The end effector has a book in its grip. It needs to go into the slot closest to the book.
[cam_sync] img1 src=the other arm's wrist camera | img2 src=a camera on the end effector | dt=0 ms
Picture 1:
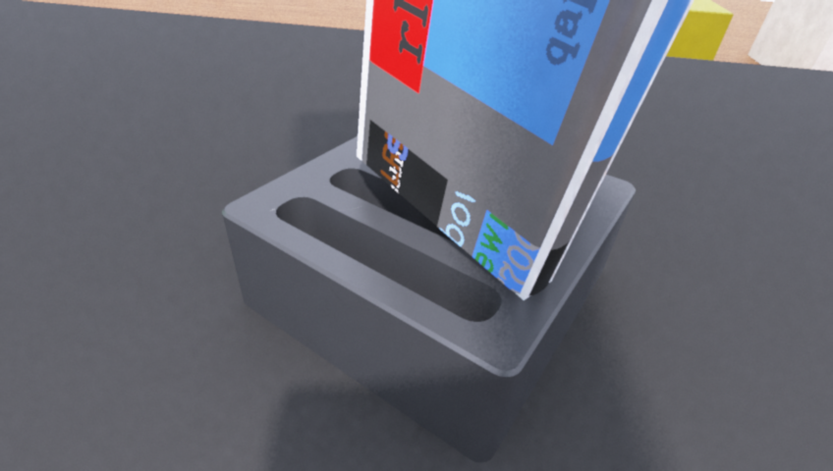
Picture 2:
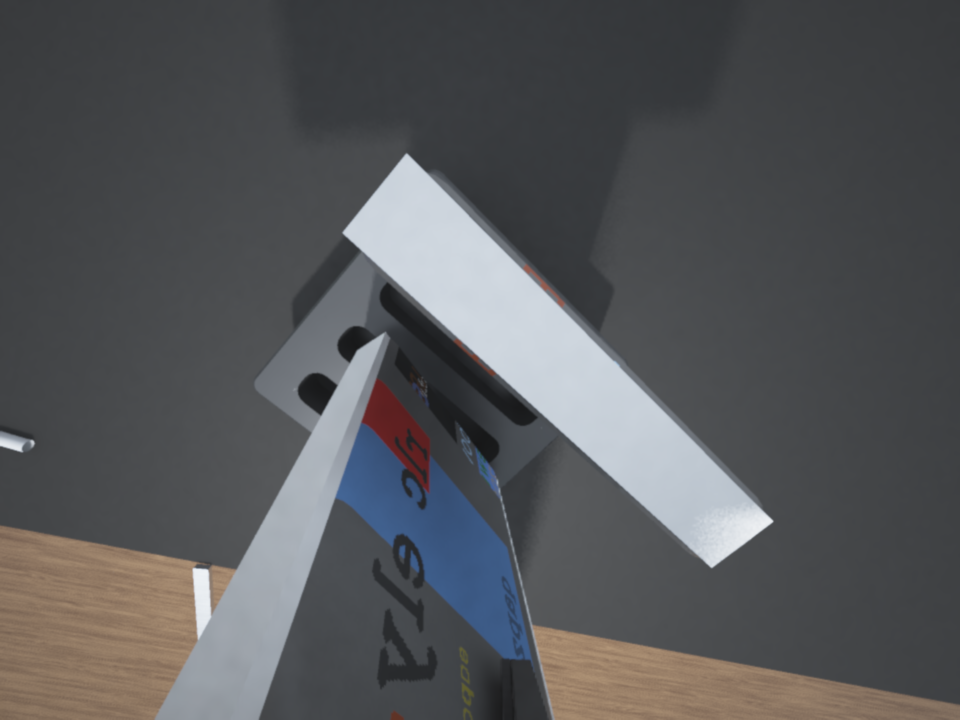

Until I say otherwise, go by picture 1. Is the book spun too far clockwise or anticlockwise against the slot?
clockwise
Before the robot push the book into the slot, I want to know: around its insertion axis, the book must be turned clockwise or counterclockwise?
Counterclockwise
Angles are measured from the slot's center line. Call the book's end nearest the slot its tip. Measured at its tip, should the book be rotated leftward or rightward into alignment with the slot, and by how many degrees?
Rightward, 5°
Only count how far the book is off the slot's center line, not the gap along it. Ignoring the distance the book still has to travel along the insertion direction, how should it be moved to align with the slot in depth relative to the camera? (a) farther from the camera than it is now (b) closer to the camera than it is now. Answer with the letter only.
a
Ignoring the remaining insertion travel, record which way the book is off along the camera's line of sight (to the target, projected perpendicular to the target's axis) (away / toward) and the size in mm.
Toward, 6.0 mm
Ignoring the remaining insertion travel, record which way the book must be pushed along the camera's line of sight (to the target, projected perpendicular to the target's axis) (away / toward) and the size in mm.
Away, 6.0 mm
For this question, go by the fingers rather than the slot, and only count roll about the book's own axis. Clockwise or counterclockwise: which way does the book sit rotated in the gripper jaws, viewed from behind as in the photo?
Counterclockwise
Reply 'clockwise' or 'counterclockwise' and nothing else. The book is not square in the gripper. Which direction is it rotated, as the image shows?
counterclockwise
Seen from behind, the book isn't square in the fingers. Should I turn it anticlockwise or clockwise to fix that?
clockwise
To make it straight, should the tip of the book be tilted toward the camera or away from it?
The tip should be tilted 4° toward the camera.
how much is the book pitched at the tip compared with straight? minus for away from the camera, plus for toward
-4°
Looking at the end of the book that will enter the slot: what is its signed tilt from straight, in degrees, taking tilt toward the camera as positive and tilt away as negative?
-4°
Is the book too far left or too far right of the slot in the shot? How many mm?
Right, 6.7 mm
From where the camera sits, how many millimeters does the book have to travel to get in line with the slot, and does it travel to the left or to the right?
6.7 mm, to the left
